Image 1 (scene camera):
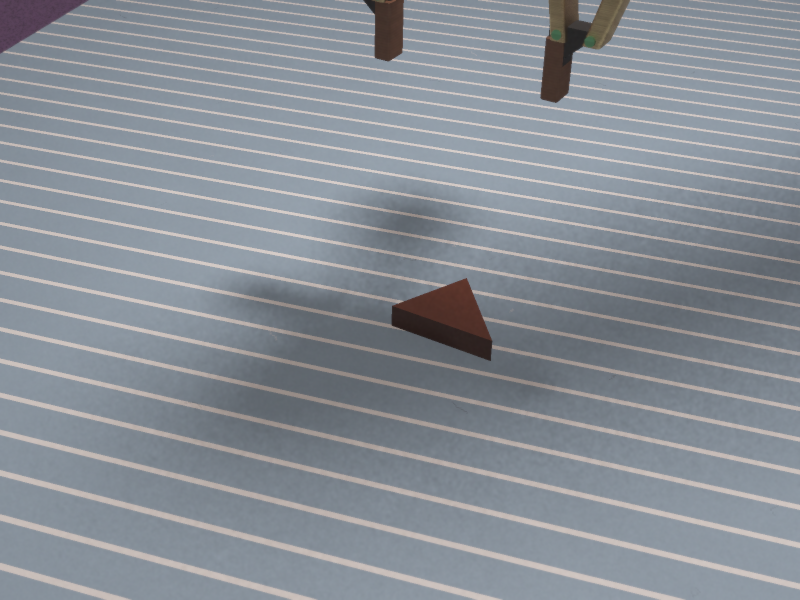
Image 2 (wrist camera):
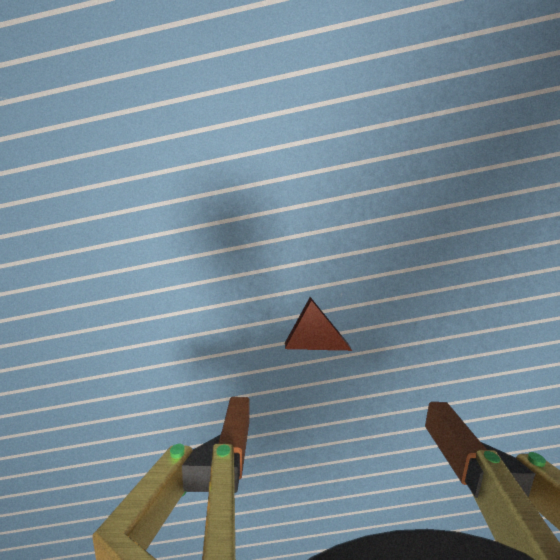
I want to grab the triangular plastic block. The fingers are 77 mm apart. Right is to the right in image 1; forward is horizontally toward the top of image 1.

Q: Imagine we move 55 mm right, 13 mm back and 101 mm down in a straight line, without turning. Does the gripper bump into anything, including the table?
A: No.
